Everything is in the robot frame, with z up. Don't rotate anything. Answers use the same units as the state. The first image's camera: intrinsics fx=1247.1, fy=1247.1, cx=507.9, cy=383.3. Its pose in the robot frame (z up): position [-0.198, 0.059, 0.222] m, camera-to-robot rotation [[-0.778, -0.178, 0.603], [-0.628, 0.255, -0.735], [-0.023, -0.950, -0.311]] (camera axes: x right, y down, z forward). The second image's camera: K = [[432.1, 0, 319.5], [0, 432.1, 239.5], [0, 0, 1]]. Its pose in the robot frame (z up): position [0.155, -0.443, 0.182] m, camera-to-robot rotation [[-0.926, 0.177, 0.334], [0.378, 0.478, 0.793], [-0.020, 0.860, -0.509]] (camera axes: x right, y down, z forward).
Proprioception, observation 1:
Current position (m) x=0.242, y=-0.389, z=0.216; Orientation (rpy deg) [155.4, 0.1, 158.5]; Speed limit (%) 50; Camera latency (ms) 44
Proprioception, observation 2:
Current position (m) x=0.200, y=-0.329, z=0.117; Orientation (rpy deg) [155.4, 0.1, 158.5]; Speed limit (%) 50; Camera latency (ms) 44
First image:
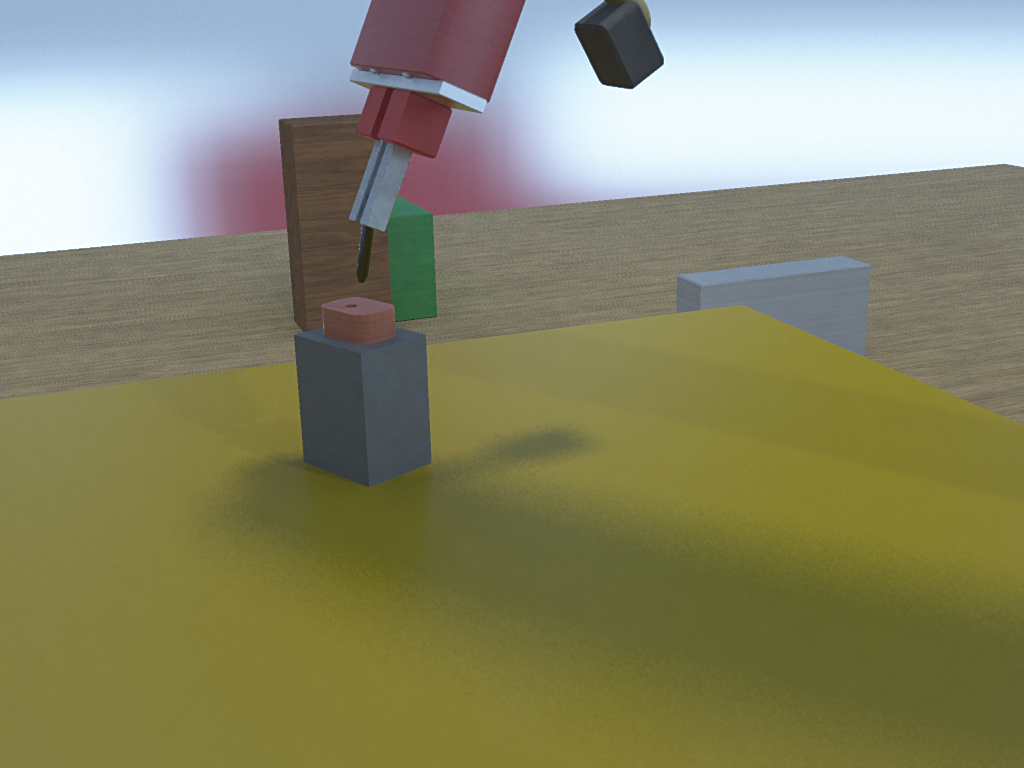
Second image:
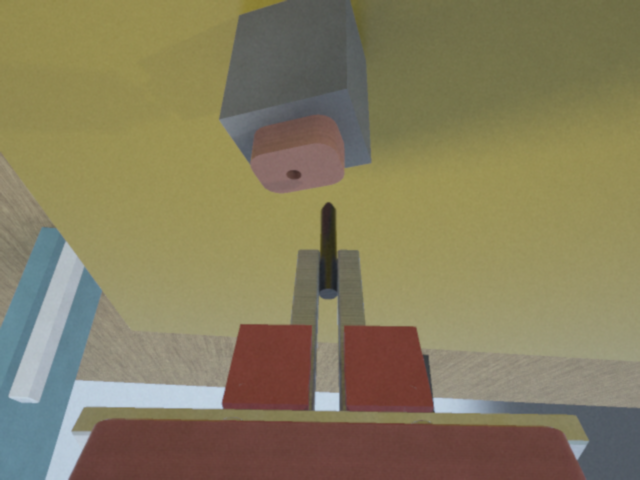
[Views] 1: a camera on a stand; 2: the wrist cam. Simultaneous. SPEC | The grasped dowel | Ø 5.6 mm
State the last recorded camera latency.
44 ms
